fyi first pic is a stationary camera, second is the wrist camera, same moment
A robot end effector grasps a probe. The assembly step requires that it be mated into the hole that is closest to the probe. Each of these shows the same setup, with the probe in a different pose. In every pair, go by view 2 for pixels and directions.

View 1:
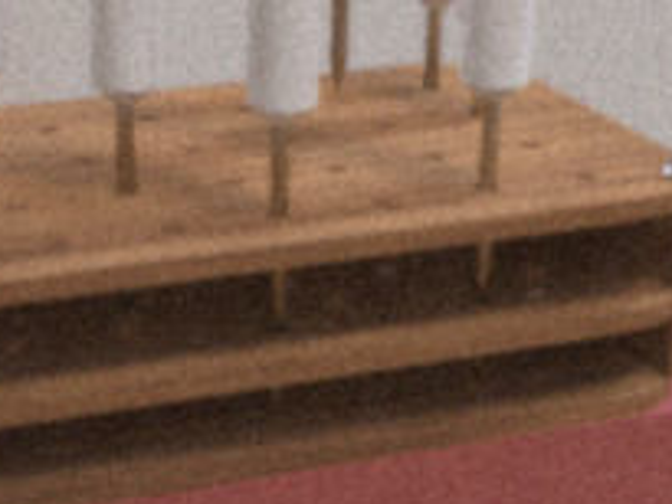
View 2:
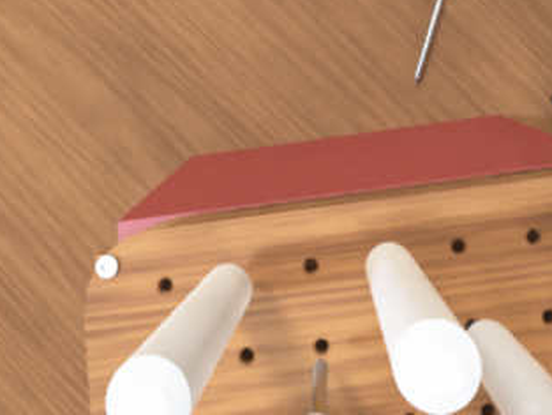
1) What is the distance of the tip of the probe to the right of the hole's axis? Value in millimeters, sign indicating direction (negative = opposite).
0.0

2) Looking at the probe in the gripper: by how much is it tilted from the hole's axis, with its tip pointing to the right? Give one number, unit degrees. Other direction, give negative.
0

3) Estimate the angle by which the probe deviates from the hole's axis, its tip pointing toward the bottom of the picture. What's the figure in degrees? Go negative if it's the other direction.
0

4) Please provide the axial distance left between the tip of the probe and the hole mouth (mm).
9.5

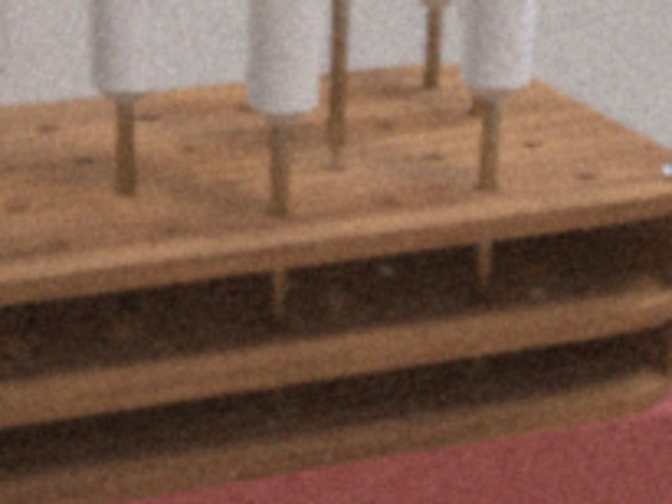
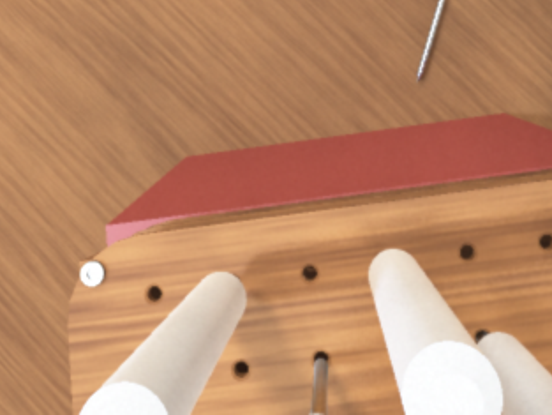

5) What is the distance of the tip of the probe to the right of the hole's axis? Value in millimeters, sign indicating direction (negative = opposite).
0.0

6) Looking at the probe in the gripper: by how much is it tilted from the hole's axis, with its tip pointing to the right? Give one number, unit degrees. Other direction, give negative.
0

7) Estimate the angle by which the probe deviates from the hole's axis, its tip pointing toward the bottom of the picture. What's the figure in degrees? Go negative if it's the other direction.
0

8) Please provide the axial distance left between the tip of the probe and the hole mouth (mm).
0.1

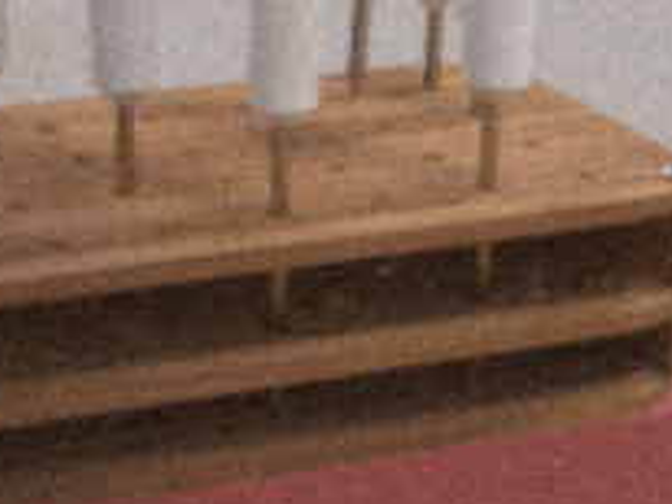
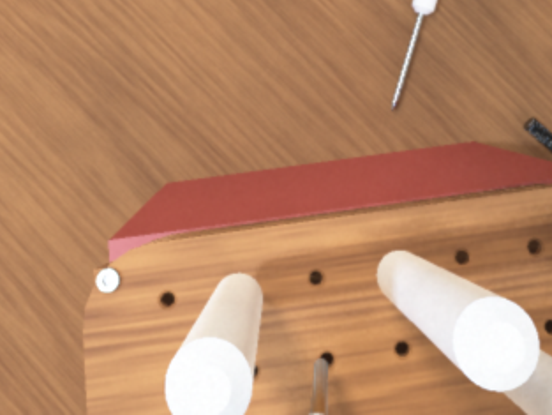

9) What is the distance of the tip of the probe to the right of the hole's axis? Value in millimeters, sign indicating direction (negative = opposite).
-1.6

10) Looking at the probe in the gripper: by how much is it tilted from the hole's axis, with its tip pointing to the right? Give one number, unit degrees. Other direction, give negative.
4

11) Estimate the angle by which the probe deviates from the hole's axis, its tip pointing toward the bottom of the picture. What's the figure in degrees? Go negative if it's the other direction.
-3

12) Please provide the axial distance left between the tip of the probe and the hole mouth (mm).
8.7

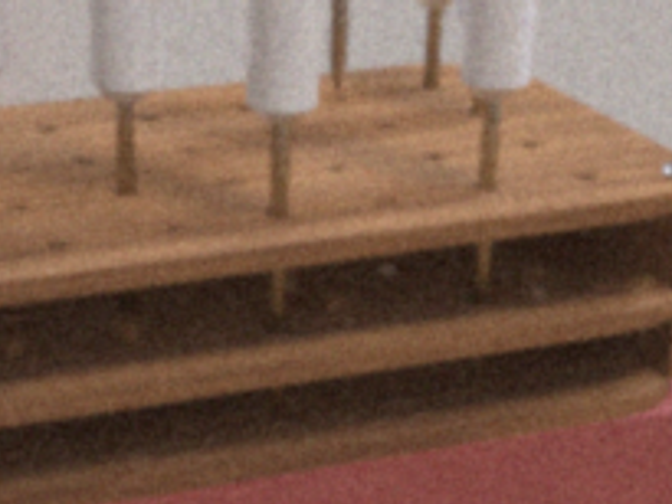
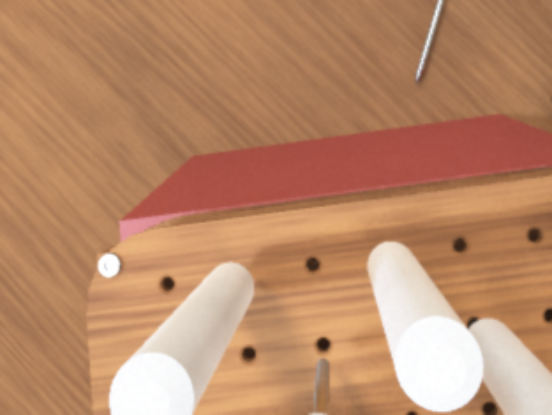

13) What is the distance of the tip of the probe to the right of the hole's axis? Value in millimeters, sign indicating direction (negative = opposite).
0.1

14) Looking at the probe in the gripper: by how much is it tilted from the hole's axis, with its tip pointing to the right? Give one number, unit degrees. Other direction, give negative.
0

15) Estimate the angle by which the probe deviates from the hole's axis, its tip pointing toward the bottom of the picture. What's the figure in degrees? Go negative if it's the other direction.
0

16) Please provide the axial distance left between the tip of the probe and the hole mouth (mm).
9.8

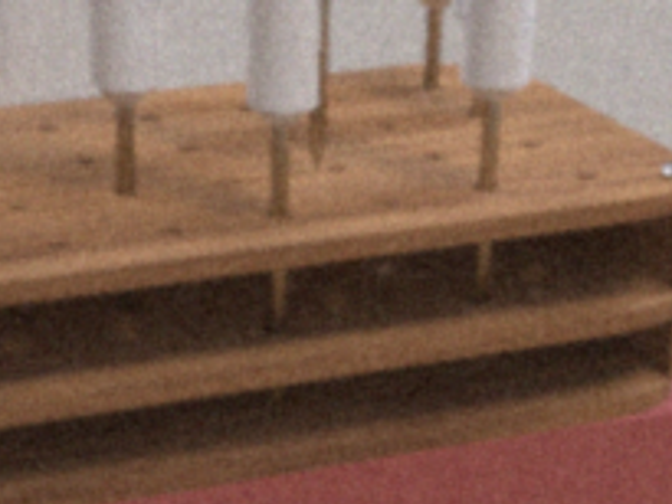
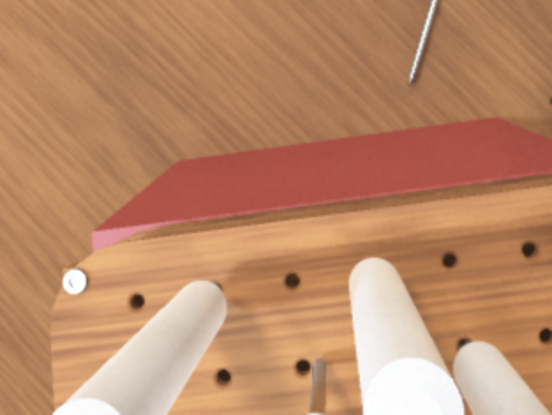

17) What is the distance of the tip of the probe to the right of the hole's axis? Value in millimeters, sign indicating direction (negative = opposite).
2.9

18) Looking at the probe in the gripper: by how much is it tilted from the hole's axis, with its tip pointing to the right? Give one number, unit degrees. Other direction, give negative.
0

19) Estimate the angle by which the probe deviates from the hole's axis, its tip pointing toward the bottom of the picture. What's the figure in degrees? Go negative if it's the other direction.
0

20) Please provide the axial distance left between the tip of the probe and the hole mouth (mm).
0.2

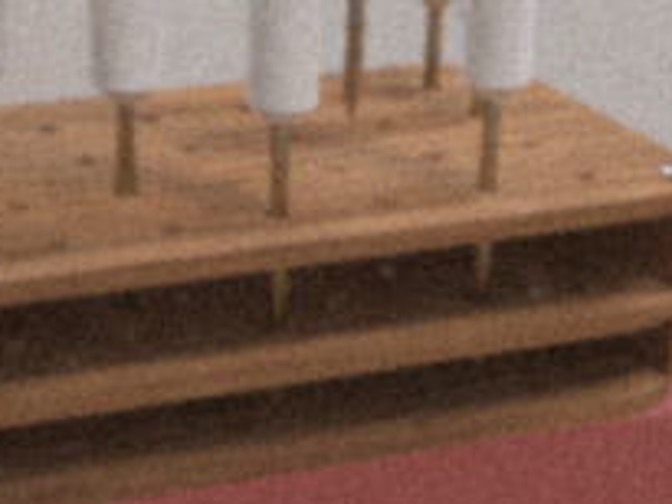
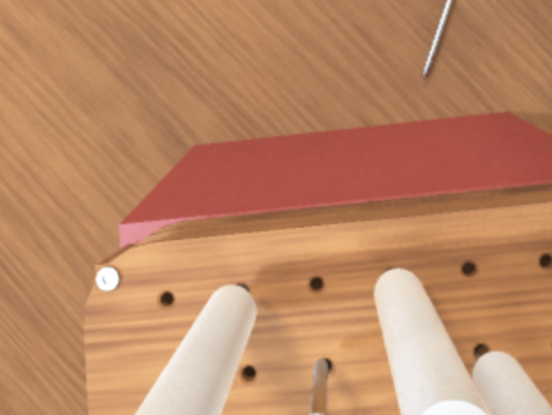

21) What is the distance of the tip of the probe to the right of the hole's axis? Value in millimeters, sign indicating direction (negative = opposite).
-0.9

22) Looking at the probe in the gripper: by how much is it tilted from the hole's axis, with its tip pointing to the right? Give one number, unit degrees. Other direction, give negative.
0

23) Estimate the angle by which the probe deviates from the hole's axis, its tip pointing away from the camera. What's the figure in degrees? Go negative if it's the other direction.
2

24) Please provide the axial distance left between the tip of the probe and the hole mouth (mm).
6.9
